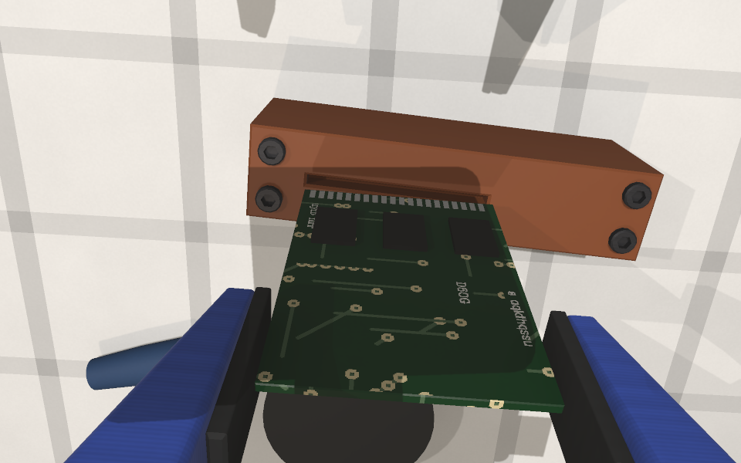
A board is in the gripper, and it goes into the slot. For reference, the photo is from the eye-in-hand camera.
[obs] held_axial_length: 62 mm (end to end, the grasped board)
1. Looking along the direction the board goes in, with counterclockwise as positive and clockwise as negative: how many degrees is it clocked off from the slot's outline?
2°

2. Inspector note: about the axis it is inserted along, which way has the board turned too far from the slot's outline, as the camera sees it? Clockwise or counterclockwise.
counterclockwise

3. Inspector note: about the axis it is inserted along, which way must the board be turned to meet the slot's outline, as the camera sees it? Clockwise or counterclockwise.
clockwise

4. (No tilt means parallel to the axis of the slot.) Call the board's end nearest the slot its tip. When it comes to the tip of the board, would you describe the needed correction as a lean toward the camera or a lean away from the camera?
Away

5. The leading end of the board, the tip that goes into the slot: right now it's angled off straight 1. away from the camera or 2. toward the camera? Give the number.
2
